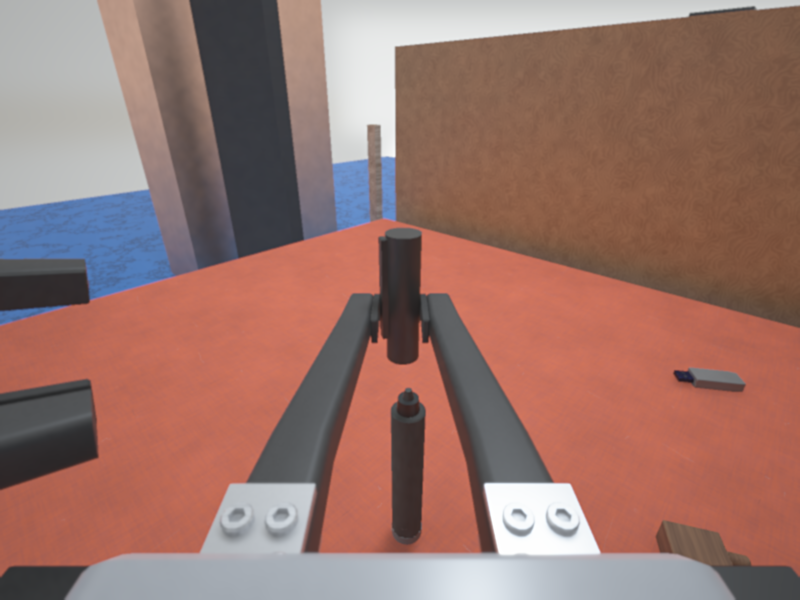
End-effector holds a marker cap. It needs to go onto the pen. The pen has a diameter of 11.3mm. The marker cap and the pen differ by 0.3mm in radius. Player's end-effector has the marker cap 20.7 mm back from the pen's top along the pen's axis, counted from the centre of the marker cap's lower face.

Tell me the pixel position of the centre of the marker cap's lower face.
(402, 355)
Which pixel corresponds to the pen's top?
(408, 389)
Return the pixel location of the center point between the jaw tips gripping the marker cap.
(399, 303)
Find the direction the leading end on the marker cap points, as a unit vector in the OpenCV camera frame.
[0.00, 0.89, 0.45]
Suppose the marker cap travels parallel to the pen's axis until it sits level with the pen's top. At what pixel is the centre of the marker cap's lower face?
(402, 393)
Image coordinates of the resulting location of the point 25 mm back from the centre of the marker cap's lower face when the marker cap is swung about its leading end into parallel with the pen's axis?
(402, 305)
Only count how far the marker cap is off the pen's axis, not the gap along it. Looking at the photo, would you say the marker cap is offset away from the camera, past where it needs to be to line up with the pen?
No
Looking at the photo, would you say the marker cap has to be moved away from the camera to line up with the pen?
Yes
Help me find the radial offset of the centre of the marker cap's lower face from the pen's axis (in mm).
3.7
